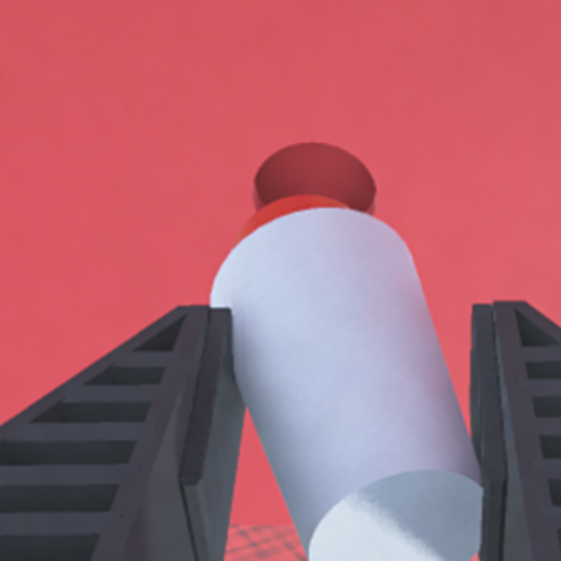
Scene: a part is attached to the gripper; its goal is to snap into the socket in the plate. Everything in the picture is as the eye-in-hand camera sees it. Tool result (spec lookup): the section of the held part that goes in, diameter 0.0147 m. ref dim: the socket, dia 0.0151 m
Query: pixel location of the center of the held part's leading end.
(299, 252)
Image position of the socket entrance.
(314, 196)
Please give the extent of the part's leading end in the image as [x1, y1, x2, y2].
[232, 195, 364, 305]
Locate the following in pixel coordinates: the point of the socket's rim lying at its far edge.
(309, 246)
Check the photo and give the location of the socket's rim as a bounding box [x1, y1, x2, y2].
[252, 142, 377, 247]
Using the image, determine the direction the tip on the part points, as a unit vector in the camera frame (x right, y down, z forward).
[-0.27, -0.63, 0.72]
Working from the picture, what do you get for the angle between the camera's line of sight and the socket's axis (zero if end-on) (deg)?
34°
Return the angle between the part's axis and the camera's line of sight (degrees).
37°
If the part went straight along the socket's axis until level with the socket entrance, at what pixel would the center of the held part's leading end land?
(310, 149)
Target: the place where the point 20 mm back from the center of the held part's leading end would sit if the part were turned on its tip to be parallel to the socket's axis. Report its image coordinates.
(284, 383)
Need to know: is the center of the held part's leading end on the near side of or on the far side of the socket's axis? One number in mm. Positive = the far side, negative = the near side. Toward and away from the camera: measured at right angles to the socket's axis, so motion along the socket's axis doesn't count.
-6.4
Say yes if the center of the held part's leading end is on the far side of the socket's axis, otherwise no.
no
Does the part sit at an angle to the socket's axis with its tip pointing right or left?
left
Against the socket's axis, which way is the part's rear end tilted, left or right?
right
